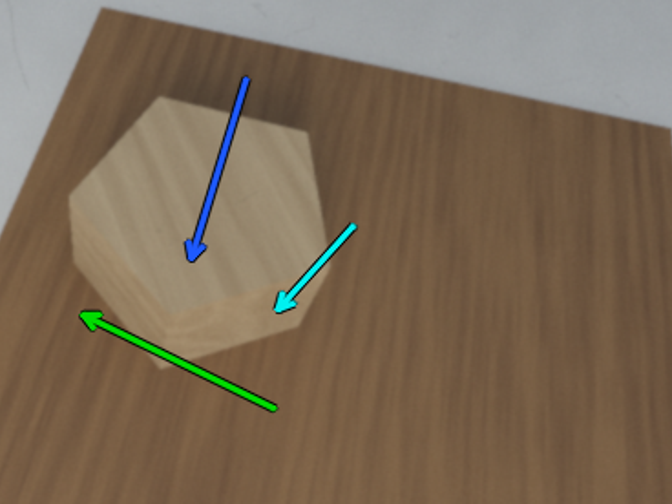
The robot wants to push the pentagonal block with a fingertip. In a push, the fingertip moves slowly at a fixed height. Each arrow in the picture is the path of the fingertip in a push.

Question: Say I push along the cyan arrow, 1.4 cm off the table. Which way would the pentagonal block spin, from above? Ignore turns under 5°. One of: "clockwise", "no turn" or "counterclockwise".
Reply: clockwise
